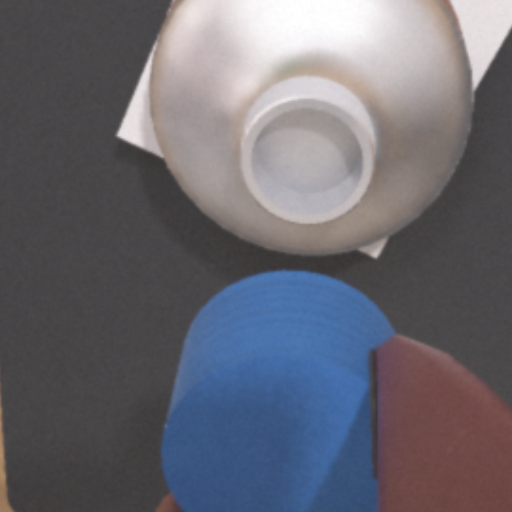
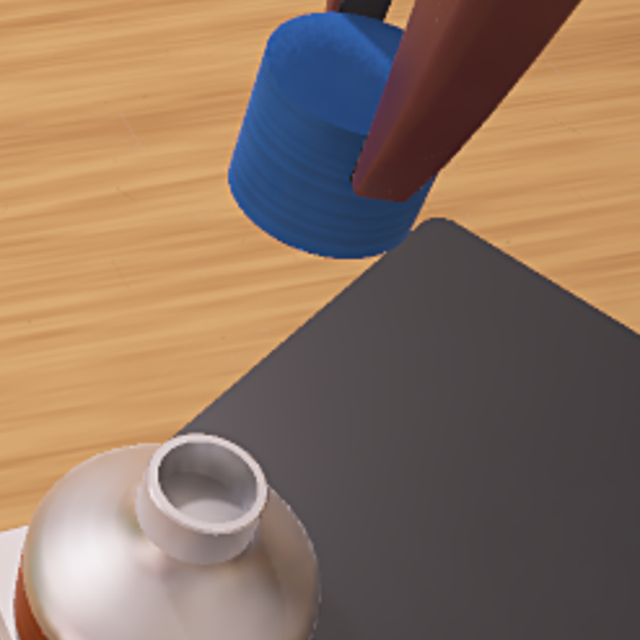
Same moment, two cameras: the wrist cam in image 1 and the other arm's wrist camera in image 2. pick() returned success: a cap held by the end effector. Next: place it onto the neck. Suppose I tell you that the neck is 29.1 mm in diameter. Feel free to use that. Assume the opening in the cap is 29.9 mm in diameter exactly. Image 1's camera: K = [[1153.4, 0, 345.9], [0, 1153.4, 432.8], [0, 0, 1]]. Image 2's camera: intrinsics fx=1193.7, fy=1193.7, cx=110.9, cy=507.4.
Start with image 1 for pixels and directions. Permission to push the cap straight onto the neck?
Yes. It's lined up and straight, so push it straight on.
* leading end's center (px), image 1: (292, 368)
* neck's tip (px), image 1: (307, 163)
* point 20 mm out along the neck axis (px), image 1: (304, 201)
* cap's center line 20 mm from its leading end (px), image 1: (286, 444)
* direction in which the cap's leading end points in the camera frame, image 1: [0.00, -0.57, 0.82]
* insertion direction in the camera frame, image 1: [0.00, -0.57, 0.82]
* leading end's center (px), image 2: (320, 194)
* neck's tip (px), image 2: (208, 481)
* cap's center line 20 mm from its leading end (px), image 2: (359, 96)
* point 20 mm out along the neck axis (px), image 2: (229, 425)
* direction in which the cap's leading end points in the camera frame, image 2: [-0.17, 0.59, 0.79]
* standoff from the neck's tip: 0.0833 m
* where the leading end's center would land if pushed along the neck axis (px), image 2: (208, 481)
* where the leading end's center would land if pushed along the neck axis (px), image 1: (307, 163)
